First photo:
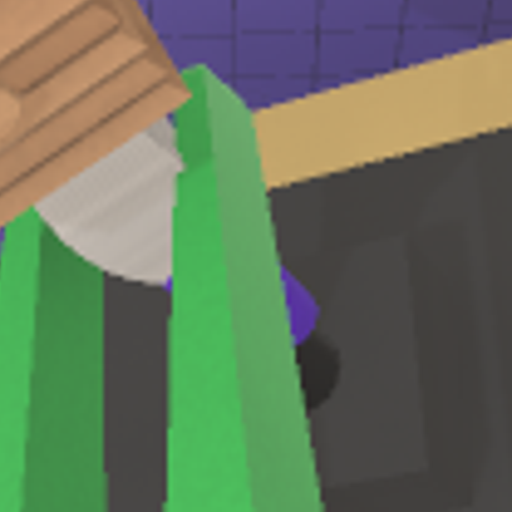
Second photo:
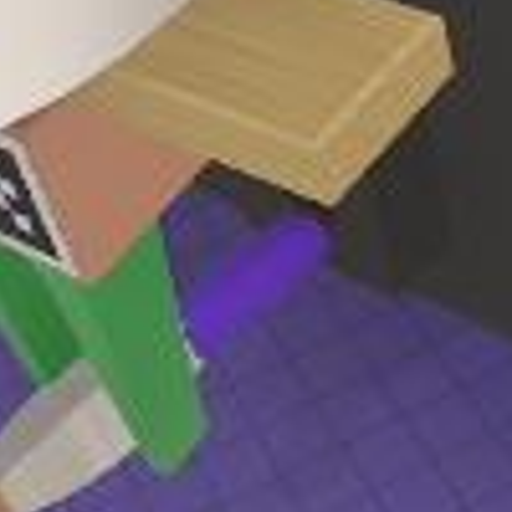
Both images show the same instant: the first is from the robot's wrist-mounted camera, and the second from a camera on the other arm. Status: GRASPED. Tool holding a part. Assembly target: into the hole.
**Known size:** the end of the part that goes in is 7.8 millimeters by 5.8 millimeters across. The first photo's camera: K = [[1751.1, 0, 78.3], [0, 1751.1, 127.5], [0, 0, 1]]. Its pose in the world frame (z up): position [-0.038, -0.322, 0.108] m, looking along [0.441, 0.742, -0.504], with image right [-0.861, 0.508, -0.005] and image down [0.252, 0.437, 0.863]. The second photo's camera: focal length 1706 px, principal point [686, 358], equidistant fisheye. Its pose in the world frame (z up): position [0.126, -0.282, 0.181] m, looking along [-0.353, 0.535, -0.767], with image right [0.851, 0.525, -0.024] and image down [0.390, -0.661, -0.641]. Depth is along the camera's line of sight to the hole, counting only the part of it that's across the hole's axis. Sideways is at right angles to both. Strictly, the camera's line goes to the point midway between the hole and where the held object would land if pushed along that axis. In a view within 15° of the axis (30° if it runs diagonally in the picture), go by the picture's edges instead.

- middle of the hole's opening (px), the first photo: [288, 373]
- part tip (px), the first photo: [276, 323]
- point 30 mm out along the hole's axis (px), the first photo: [113, 235]
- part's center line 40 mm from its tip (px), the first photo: [66, 130]
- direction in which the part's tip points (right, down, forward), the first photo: [0.44, 0.41, 0.79]
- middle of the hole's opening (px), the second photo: [302, 198]
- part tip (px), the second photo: [307, 232]
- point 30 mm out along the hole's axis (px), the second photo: [120, 379]
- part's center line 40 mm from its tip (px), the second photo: [42, 455]
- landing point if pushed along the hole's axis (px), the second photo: [312, 227]
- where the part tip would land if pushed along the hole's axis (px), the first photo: [281, 327]

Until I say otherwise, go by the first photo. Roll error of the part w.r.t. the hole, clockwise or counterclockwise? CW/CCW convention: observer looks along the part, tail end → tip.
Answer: counterclockwise

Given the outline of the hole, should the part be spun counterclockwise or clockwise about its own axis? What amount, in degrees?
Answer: clockwise, 23.8 degrees

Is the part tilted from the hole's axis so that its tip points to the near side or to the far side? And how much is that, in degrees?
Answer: far side, 4.8 degrees

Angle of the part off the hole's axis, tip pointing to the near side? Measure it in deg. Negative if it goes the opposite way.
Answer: -4.8

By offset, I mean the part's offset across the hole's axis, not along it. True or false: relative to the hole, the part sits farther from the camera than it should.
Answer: True

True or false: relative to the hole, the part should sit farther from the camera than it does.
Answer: False

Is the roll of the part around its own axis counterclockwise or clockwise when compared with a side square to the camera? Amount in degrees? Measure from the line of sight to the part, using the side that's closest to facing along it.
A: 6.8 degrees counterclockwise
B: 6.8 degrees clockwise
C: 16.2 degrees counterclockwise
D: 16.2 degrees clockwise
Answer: D

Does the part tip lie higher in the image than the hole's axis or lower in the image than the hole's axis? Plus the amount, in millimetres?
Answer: higher, 3 mm

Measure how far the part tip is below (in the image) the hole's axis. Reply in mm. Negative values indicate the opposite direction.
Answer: -3

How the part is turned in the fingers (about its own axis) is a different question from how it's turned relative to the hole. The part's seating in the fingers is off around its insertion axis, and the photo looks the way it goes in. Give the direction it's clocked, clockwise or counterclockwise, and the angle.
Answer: counterclockwise, 23.5°

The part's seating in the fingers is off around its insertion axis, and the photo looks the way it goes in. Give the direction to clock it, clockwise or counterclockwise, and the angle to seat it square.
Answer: clockwise, 23.5°

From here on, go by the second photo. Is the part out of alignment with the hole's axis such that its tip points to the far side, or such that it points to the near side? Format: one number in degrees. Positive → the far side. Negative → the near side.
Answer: -0.6

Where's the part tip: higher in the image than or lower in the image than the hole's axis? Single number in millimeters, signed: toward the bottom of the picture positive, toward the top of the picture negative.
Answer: +3

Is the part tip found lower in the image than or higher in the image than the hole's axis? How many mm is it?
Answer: lower, 3 mm
